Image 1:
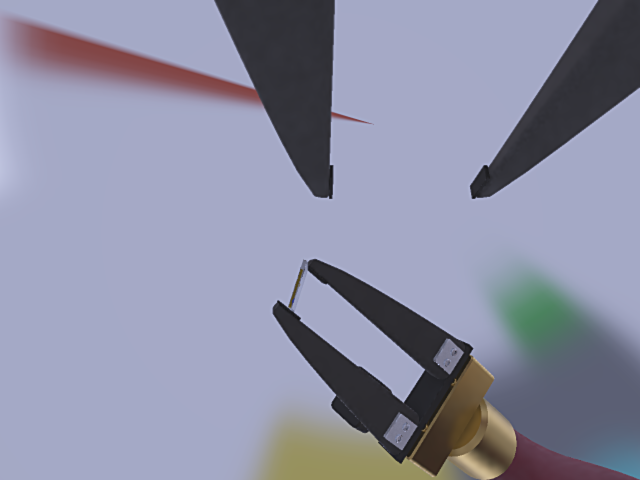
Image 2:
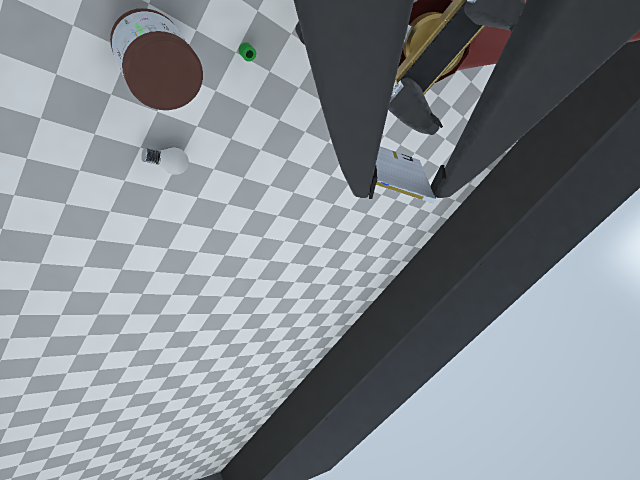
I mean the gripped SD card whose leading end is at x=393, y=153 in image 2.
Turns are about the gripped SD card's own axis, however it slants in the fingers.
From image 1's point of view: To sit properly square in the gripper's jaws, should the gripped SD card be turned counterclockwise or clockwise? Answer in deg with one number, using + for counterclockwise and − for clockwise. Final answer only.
-20

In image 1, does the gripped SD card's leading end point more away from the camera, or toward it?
toward

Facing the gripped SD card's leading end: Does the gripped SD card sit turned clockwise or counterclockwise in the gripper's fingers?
counterclockwise

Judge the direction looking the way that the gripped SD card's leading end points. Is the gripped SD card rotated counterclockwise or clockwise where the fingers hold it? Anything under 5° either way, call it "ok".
clockwise
